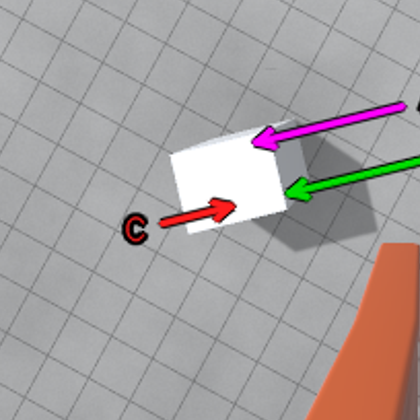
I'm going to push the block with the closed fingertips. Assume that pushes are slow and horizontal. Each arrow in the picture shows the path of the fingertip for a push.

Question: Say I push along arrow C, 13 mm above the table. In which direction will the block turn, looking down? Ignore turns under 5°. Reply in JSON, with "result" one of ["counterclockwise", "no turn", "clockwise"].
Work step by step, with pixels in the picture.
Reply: The push goes from (162, 223) to (230, 206).
In the picture, it goes mostly right.
The center of mass is at (246, 170).
The push's line passes below the center of mass.
Pushing right, below the center of mass, turns it counterclockwise.
Answer: {"result": "counterclockwise"}
